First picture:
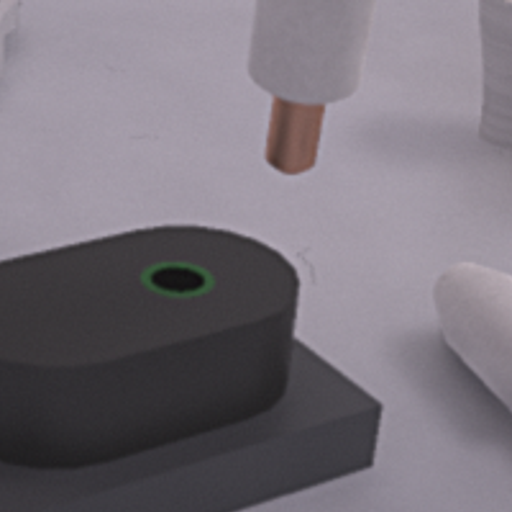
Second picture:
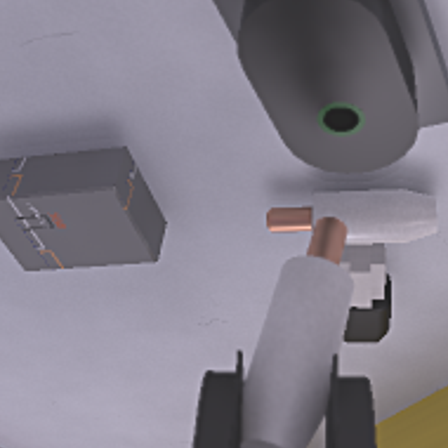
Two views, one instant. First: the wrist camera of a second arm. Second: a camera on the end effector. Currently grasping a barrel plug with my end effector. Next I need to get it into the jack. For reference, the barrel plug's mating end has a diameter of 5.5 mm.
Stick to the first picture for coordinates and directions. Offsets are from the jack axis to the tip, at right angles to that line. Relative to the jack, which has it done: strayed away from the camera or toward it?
away
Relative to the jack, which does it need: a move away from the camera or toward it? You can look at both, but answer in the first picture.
toward
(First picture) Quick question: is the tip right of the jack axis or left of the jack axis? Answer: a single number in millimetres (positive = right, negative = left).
11
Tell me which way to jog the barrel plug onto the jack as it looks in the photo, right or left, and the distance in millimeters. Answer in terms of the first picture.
Left, 11 millimeters
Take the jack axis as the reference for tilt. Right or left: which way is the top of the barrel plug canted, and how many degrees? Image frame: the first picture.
Right, 2 degrees
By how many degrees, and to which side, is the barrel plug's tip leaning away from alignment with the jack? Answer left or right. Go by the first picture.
2 degrees, left
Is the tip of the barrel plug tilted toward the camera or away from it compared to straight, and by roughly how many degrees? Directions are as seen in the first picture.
Away from the camera, 11°
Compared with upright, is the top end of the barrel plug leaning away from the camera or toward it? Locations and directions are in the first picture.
toward
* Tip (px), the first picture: (289, 164)
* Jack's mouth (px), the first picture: (177, 279)
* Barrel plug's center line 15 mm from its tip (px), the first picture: (310, 34)
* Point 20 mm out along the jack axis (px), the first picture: (189, 102)
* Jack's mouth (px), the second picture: (341, 119)
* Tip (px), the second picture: (332, 224)
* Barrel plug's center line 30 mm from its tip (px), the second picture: (285, 395)
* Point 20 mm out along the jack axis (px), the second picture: (338, 215)
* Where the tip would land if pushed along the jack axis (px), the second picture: (334, 163)
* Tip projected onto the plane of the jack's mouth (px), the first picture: (276, 278)
